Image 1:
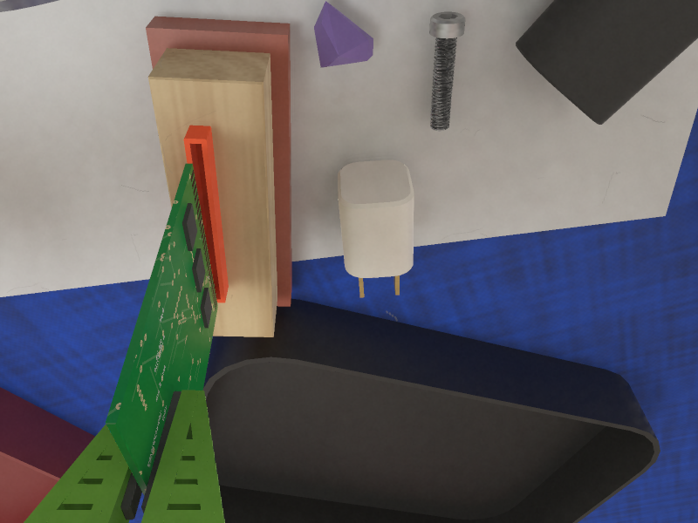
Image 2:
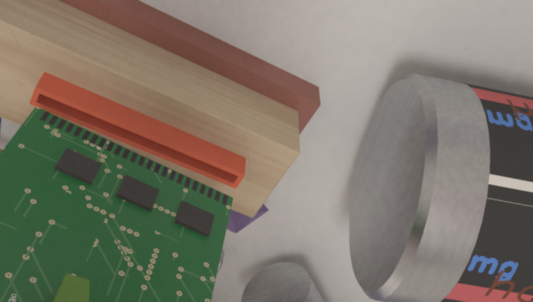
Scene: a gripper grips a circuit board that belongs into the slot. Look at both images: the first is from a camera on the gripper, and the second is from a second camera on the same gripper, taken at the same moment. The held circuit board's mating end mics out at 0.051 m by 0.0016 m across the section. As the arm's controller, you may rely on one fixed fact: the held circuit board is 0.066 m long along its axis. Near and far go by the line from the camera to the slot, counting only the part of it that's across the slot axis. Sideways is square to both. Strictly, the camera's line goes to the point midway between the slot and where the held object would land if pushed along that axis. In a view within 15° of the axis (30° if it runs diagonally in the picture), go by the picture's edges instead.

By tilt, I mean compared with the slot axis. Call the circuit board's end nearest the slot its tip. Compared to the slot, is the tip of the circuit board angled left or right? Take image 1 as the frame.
Left.
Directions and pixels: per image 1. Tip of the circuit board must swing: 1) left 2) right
2
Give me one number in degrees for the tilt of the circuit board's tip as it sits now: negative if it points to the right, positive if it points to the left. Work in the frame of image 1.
+1.9°
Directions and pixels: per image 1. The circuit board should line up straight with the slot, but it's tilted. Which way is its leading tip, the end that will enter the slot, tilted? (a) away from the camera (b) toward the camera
b
